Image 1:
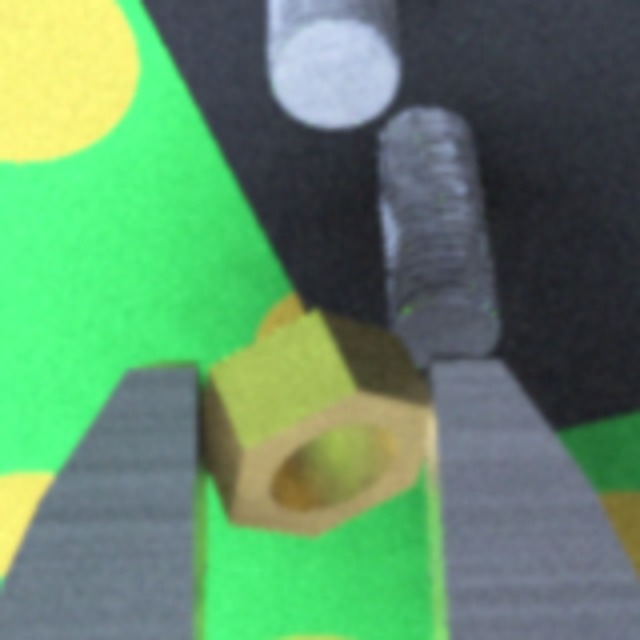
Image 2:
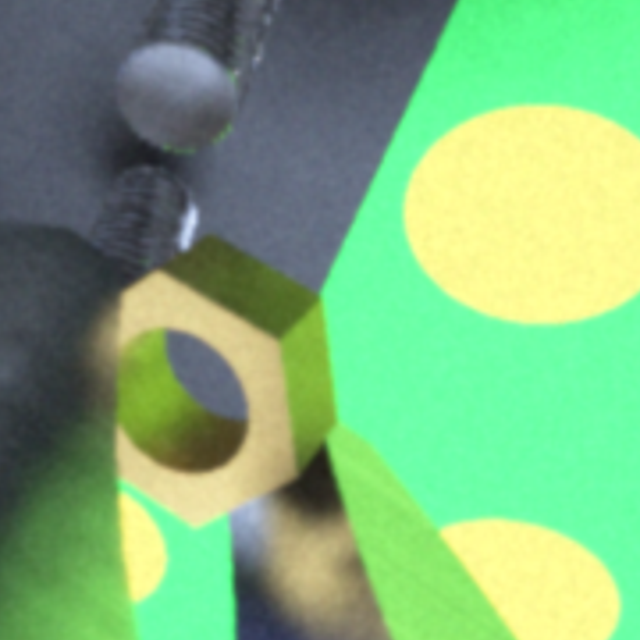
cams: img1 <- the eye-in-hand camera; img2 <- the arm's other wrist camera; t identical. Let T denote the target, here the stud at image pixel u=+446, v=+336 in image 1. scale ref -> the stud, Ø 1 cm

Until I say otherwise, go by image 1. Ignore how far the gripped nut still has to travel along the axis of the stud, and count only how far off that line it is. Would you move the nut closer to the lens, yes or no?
No
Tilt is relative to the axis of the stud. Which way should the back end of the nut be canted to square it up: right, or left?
It should be canted left.
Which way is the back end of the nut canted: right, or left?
It's canted right.
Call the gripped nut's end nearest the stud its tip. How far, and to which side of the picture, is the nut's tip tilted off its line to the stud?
20° to the left
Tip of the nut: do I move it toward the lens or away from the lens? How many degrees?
Away from the lens, 5°
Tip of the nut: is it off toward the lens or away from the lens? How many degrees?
Toward the lens, 5°
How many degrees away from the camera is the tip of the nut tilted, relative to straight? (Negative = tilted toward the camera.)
-5°
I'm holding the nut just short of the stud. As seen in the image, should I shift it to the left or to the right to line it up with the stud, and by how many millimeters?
To the right, 13 mm
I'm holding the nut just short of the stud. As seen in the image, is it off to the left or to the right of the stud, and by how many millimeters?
To the left, 13 mm
